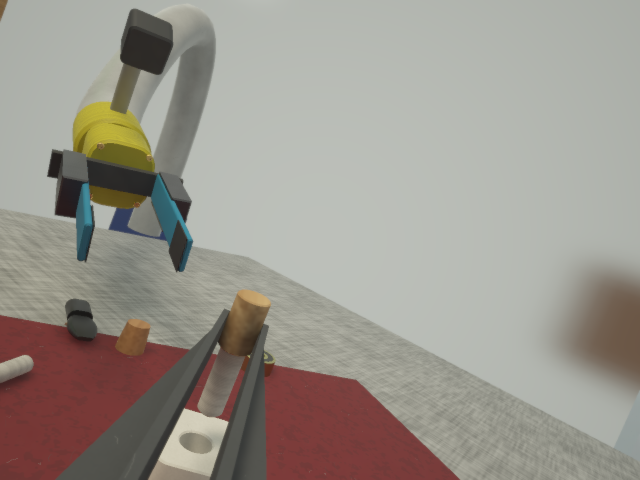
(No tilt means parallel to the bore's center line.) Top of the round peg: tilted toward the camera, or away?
Toward
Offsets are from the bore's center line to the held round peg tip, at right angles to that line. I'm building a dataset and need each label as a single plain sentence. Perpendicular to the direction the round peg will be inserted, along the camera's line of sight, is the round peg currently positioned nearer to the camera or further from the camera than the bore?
It is positioned further from the camera.
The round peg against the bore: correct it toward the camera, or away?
toward the camera
